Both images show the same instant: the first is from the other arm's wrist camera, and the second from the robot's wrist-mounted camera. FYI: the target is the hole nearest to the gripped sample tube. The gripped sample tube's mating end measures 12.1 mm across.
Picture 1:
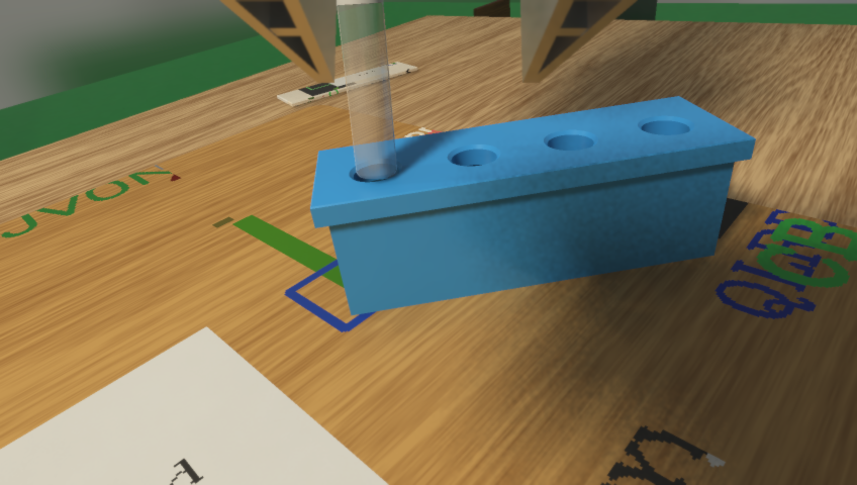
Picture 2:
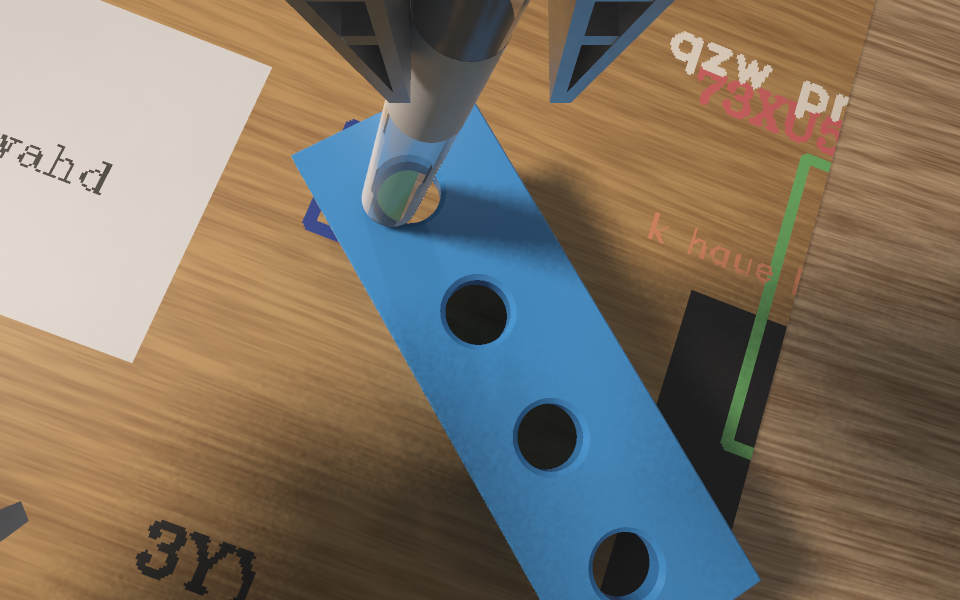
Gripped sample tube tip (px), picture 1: [377, 173]
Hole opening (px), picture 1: [375, 170]
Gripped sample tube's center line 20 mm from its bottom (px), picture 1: [370, 104]
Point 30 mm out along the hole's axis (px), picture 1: [357, 69]
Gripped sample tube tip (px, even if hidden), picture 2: [389, 200]
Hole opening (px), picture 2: [408, 190]
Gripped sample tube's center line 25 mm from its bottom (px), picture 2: [407, 156]
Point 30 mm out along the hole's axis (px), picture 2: [407, 132]
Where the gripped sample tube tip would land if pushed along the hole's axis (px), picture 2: [389, 202]
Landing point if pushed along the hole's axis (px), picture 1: [377, 176]
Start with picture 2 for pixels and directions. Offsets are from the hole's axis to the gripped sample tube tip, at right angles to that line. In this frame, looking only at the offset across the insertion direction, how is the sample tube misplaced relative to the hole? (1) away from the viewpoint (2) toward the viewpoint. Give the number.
2
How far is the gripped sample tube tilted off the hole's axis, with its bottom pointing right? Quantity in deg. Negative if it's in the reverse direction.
-9
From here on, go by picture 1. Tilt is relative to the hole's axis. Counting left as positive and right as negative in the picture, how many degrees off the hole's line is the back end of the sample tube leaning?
-4°
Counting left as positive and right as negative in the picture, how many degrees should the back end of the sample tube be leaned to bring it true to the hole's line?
4°
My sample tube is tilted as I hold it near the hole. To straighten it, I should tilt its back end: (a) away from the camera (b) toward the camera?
b
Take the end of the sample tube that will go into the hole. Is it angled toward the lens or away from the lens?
Toward the lens
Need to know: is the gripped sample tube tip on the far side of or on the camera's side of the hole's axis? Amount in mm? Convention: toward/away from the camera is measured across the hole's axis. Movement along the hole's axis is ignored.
4.8 mm to the camera's side
